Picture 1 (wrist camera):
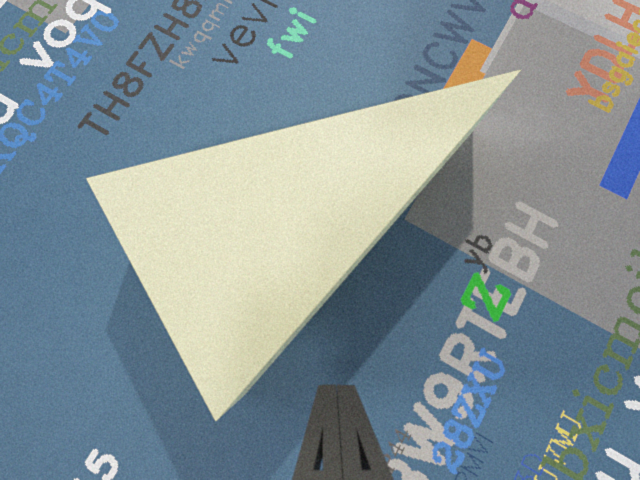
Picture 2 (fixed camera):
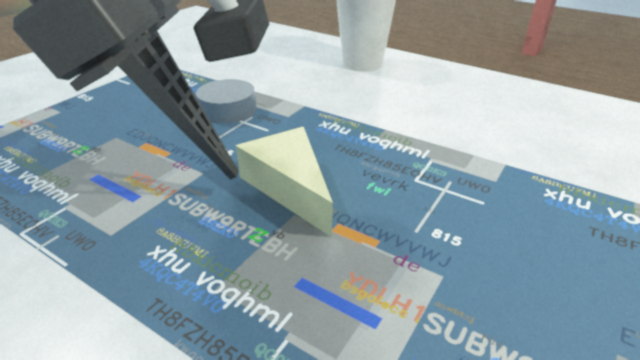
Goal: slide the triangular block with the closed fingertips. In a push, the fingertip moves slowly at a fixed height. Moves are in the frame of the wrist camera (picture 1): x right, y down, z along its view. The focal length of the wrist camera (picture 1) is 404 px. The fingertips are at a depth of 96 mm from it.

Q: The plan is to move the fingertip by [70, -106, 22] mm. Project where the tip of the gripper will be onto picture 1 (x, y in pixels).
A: [570, 7]

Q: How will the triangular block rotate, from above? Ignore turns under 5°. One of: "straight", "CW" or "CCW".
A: straight
